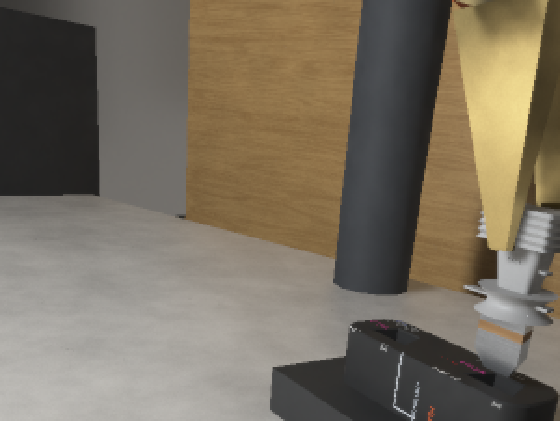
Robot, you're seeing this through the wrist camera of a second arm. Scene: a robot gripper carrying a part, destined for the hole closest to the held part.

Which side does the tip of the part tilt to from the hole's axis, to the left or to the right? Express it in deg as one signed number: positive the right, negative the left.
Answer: 0
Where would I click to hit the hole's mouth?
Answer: (498, 381)
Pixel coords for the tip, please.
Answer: (501, 370)
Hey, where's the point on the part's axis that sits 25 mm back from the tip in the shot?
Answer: (513, 309)
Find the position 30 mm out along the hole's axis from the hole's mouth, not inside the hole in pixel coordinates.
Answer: (514, 307)
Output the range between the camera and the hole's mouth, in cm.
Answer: 25.8 cm
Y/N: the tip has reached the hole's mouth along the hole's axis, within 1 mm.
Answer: no
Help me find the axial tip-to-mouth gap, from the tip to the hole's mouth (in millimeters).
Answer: 4
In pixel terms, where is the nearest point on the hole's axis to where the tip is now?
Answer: (501, 370)
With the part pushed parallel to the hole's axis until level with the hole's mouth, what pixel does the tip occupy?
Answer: (498, 381)
